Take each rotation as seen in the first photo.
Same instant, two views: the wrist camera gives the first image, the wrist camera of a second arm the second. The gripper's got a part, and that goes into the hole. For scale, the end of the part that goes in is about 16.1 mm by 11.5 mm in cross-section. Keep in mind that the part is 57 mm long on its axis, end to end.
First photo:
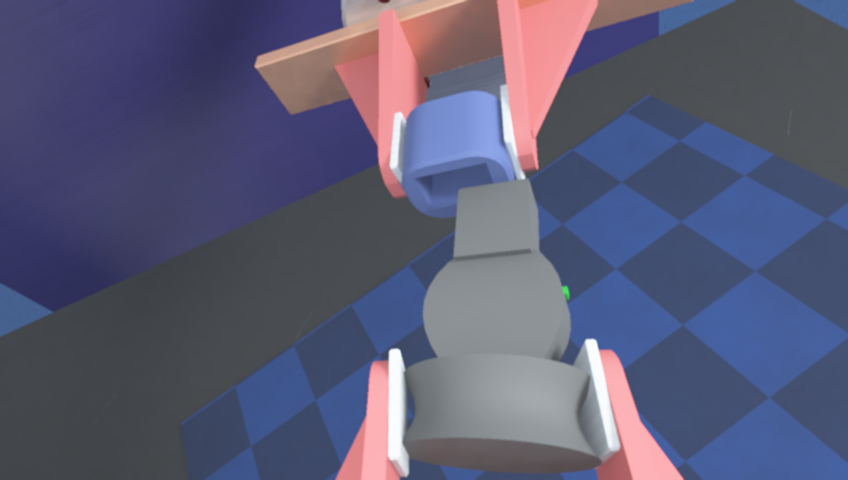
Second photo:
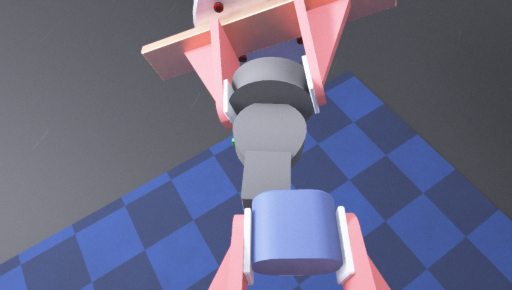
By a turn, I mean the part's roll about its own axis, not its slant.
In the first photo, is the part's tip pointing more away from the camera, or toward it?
away
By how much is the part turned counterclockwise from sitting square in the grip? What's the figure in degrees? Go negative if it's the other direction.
17
